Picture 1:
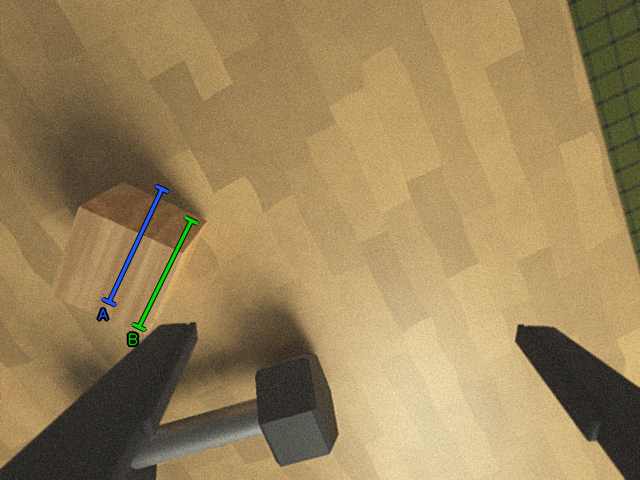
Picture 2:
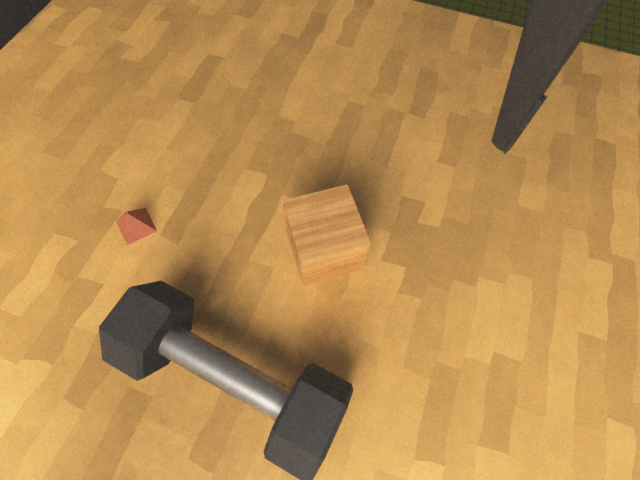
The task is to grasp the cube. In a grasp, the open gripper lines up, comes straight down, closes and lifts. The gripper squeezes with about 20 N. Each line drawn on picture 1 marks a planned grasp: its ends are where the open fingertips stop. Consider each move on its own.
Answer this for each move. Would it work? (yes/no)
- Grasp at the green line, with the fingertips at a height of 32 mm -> yes
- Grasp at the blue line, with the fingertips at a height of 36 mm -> yes
